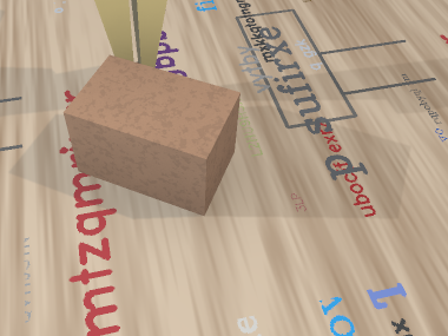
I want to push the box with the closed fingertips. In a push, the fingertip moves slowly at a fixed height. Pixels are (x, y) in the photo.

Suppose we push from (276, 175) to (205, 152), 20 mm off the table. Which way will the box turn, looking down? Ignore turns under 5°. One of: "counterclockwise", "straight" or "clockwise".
straight
